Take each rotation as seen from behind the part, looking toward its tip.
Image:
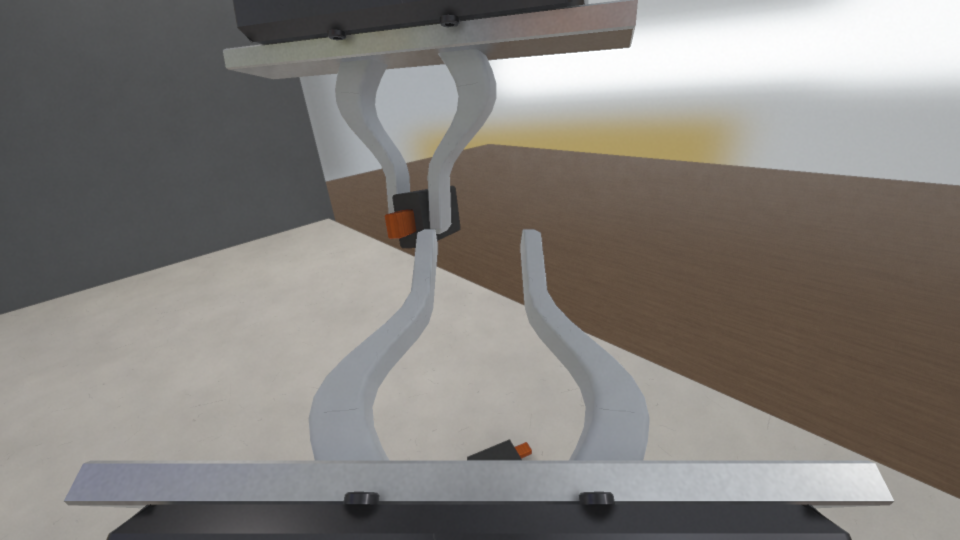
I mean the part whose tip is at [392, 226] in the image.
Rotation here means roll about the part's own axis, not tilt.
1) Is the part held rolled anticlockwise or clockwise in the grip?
Clockwise
